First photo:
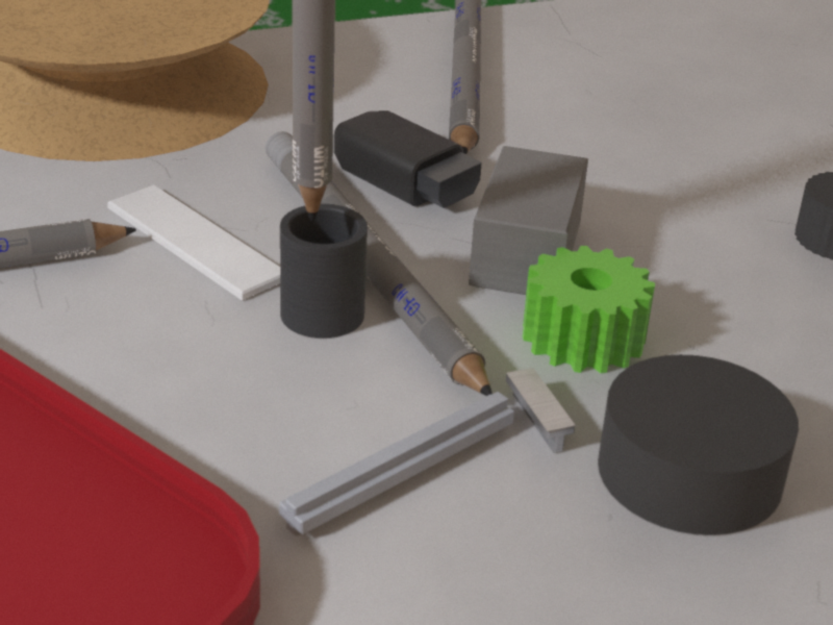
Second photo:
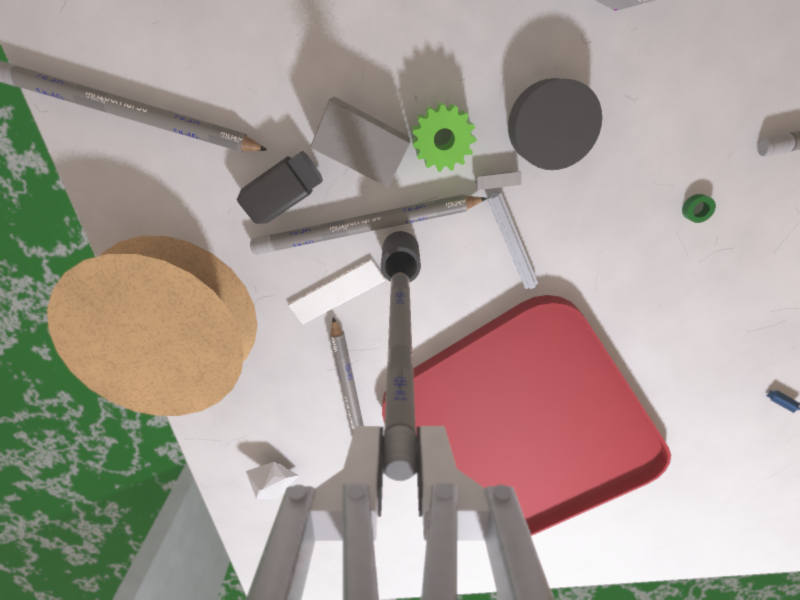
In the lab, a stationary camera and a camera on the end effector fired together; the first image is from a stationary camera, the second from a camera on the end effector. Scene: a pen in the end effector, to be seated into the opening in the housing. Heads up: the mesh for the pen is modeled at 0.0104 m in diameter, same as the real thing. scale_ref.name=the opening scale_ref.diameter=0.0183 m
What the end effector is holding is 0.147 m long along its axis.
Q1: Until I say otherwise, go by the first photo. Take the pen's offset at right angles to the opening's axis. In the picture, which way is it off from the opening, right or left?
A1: left

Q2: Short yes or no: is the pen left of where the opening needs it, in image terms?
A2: Yes
